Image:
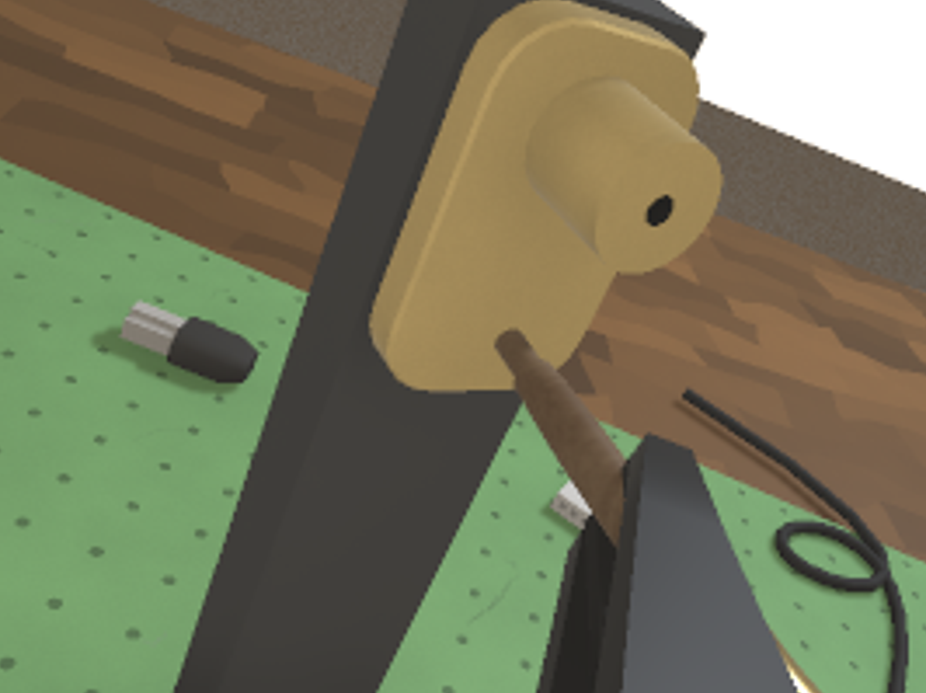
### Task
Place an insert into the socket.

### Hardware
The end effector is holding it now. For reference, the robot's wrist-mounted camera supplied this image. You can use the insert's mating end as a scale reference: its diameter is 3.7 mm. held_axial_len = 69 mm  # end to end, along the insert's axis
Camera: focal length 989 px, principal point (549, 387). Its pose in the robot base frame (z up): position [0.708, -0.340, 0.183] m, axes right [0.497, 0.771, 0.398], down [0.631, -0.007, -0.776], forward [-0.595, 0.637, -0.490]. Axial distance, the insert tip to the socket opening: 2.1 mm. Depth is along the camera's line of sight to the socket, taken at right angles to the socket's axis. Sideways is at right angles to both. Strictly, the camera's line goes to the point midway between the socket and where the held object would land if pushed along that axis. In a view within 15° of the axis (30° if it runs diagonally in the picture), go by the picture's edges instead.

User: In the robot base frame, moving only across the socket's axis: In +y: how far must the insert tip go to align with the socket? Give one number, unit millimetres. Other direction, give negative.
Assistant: +15.3

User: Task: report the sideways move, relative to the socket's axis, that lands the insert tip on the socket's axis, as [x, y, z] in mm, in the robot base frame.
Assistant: [0.0, 15.3, 18.1]

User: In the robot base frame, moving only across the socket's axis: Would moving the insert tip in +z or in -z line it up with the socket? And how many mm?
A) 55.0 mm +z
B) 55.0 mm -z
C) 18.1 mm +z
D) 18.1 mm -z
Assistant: C

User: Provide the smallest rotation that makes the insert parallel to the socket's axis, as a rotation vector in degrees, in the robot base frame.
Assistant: [0, -3, 0]

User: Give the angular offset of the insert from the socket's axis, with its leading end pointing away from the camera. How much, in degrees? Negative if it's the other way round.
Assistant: -2

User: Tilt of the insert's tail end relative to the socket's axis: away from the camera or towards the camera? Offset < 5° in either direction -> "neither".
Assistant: neither

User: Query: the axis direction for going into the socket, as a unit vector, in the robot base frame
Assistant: [-1.00, 0.00, 0.00]

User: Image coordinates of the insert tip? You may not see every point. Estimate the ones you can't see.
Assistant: (508, 340)

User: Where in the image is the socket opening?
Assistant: (659, 211)

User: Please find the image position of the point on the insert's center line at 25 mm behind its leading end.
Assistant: (617, 498)

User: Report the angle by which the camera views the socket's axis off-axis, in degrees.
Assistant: 50°

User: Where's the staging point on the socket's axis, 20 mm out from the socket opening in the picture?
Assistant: (765, 309)

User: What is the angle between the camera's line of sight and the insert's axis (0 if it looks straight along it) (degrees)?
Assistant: 52°

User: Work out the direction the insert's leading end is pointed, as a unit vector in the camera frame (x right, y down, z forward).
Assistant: [-0.47, -0.68, 0.56]

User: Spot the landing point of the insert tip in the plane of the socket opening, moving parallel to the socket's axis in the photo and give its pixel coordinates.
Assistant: (499, 329)
